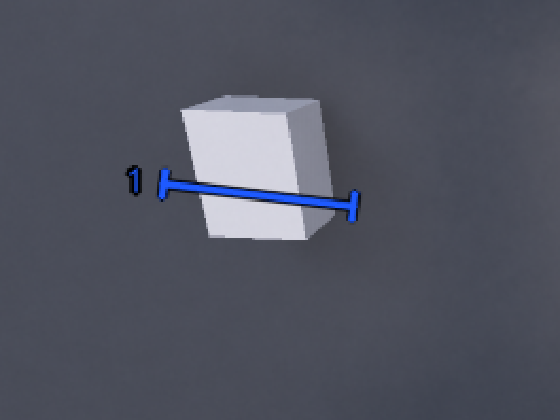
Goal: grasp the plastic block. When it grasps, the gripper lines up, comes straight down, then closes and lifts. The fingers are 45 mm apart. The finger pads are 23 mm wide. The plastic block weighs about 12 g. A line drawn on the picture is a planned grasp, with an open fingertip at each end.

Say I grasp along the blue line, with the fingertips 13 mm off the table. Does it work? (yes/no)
yes
